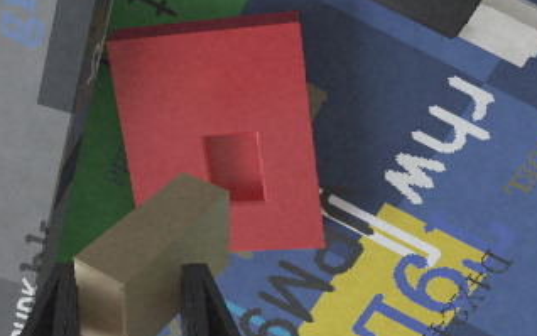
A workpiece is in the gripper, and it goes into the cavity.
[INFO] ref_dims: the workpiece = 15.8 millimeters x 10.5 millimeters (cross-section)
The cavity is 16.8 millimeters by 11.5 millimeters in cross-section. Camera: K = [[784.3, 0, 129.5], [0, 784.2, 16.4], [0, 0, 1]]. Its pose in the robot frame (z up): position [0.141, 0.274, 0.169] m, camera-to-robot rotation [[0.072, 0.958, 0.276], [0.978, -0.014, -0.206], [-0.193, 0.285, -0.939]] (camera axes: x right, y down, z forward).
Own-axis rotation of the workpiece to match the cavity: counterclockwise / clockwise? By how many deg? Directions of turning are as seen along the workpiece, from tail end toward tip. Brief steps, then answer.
Across its tip, its midline runs from (186, 206) to (229, 225)
Matched to the cavity, that would run from (186, 210) to (228, 221)
So it's rolled about 10° clockwise
Final answer: Counterclockwise, 10°
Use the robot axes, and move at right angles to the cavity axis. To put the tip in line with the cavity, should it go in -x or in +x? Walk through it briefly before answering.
Move right ≈ 3.8 mm, along [0.19, 0.98, 0.00]
Move away from the camera ≈ 5.7 mm, along [0.98, -0.19, 0.00]
x: 3.8 × 0.19 + 5.7 × 0.98 = 6.3 mm
Final answer: +x
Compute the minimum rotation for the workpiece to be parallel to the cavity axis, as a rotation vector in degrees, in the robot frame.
[-29, -4, 0]
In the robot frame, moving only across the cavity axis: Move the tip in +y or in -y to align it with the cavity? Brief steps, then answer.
Move right ≈ 3.8 mm, along [0.19, 0.98, 0.00]
Move away from the camera ≈ 5.7 mm, along [0.98, -0.19, 0.00]
y: 3.8 × 0.98 + 5.7 × -0.19 = 2.6 mm
Final answer: +y
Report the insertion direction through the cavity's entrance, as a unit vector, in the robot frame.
[0.00, 0.00, -1.00]
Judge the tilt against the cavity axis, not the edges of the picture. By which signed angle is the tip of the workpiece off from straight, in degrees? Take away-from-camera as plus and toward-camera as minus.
-11°
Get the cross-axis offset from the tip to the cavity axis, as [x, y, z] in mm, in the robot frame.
[6.3, 2.7, 0.0]
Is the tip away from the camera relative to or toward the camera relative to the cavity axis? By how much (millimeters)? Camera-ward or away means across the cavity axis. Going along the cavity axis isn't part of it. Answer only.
Toward, 5.7 mm
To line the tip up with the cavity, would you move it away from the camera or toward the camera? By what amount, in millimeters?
Away, 5.7 mm
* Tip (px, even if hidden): (207, 215)
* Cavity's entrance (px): (234, 169)
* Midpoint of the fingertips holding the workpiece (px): (130, 285)
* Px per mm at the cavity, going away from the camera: 4.0
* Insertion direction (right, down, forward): [0.19, -0.29, 0.94]
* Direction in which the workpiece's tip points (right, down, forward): [0.64, -0.33, 0.70]
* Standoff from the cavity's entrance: 30.6 mm
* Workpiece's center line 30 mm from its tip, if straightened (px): (187, 320)
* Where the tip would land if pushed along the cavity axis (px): (221, 143)
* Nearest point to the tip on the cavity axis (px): (223, 246)
